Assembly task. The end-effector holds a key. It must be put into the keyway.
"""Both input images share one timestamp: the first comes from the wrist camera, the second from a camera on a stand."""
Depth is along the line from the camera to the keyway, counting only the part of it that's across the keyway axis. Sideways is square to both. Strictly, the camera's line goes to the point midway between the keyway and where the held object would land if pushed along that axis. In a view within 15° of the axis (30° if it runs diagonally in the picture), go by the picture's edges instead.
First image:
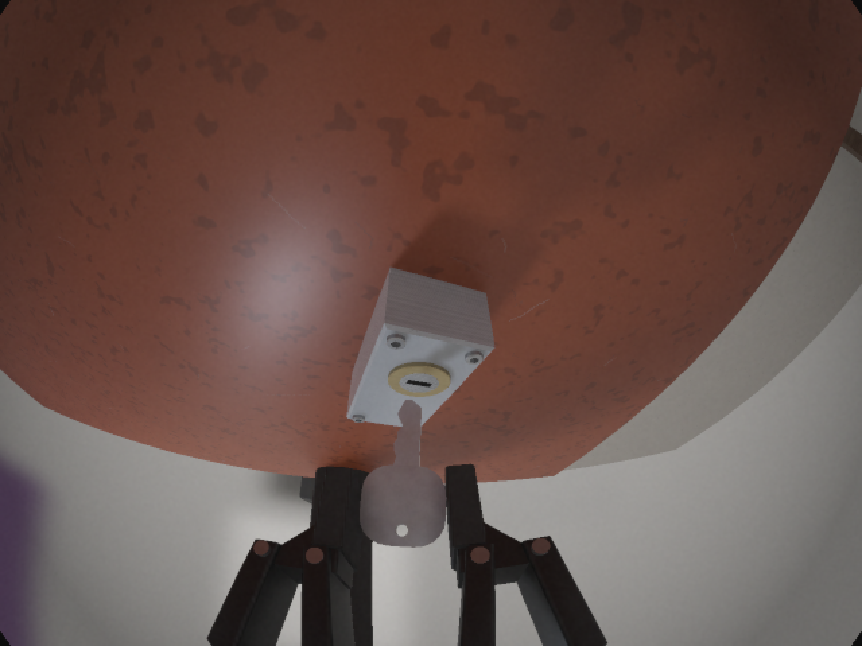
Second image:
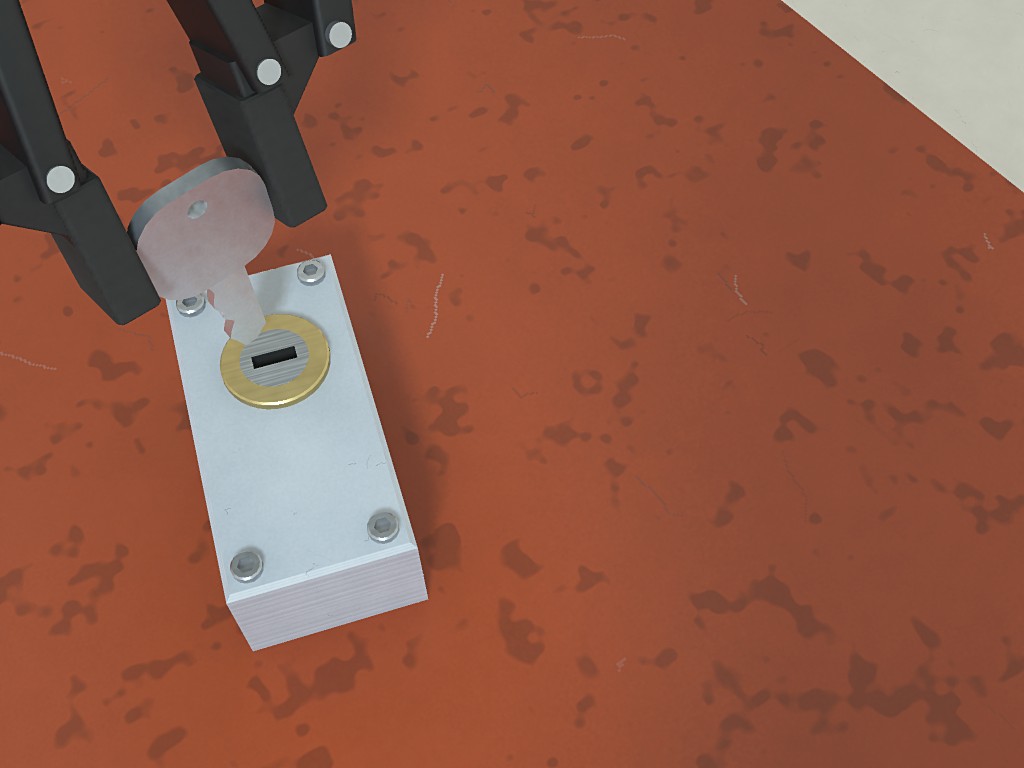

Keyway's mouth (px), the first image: (419, 383)
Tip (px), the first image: (409, 401)
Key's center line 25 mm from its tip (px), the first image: (405, 469)
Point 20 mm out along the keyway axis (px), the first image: (418, 432)
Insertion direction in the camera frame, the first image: [-0.01, -0.77, 0.64]
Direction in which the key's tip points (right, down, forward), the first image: [0.03, -0.79, 0.61]
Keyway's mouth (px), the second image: (274, 357)
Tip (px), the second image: (247, 337)
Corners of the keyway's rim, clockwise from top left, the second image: (251, 357), (294, 345), (297, 357), (253, 369)
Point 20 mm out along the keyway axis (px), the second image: (256, 302)
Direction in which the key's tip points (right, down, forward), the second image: [0.04, 0.49, 0.87]
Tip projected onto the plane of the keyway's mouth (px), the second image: (255, 360)
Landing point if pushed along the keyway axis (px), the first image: (409, 380)
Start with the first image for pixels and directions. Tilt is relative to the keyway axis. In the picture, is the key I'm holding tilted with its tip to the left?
No
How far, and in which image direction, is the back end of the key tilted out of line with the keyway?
2° to the left
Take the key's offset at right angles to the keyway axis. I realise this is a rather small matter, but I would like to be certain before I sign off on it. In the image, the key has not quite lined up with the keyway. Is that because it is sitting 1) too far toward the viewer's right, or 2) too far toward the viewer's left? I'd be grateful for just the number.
2
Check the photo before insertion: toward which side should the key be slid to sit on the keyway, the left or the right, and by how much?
The right, 3.6 mm
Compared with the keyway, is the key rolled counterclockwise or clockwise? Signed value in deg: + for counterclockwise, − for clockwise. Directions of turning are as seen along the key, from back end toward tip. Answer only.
22
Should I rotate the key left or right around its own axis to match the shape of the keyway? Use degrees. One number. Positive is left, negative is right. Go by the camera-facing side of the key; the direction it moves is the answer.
-22
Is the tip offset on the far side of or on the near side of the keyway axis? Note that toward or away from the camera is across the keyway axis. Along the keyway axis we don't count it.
Near side
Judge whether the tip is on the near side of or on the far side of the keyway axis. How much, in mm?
1.8 mm to the near side
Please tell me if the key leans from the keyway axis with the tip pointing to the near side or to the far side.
Near side
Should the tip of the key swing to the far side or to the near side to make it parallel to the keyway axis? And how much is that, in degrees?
2 degrees to the far side
